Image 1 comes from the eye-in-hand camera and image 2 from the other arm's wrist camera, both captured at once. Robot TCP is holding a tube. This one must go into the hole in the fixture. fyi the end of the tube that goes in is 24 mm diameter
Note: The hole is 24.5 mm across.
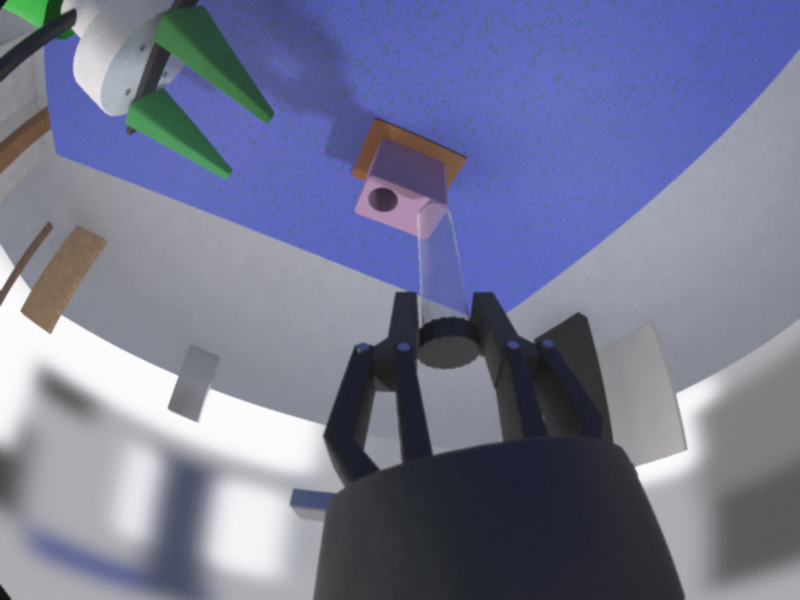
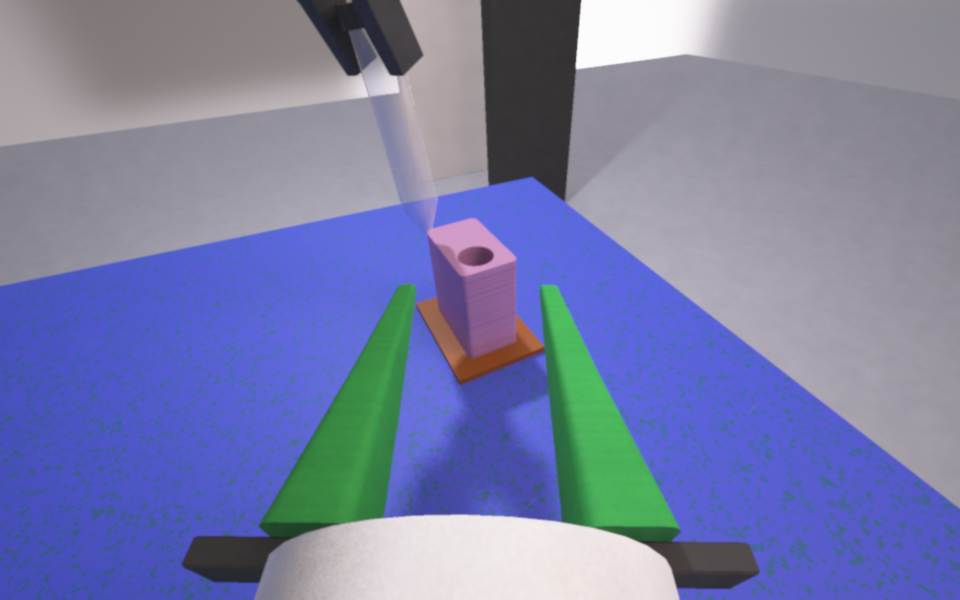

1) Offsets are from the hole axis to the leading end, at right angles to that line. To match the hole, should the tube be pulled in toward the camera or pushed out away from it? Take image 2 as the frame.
Pulled in
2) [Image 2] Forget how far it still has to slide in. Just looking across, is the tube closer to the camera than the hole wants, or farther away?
farther away
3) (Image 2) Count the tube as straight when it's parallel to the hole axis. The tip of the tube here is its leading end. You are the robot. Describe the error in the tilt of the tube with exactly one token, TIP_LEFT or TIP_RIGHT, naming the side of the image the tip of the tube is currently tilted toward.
TIP_RIGHT
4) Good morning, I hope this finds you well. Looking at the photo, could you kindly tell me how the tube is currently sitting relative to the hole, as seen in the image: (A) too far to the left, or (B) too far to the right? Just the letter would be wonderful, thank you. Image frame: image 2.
A
